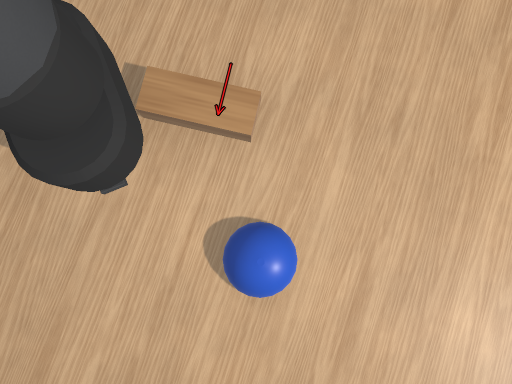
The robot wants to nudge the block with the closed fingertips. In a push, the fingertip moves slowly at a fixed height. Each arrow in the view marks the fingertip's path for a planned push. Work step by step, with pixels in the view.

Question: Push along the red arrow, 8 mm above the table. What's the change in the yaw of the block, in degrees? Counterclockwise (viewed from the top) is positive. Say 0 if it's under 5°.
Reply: Center of mass: (200, 105)
Path: (230, 63) to (218, 114)
Looking along the push, its line passes 14 mm left of the center of mass.
Pushing on the left turns it clockwise.
Answer: -36
